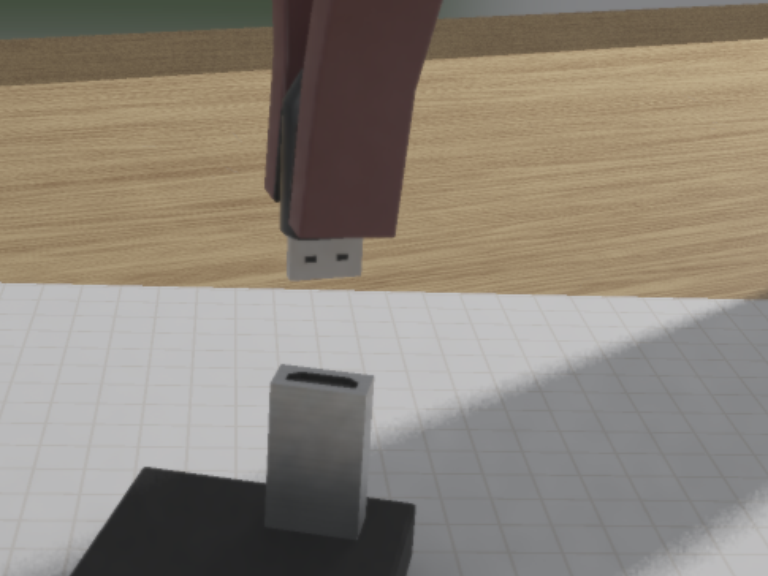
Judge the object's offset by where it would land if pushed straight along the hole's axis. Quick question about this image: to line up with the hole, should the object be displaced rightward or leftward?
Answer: It should be displaced rightward.
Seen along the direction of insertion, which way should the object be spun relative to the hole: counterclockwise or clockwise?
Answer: It should be spun clockwise.
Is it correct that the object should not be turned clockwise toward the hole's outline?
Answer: No
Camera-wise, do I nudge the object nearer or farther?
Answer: farther
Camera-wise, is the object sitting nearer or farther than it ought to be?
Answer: nearer
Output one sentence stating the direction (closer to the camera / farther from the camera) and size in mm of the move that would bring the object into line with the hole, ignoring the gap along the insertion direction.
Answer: Move it 4.6 mm farther from the camera.
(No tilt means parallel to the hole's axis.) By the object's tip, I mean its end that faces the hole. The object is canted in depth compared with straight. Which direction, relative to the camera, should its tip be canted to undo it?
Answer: Toward the camera
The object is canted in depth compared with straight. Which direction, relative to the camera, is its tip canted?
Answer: Away from the camera
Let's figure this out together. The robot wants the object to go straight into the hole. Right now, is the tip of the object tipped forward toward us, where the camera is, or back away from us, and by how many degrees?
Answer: Back away from us, 3 degrees.
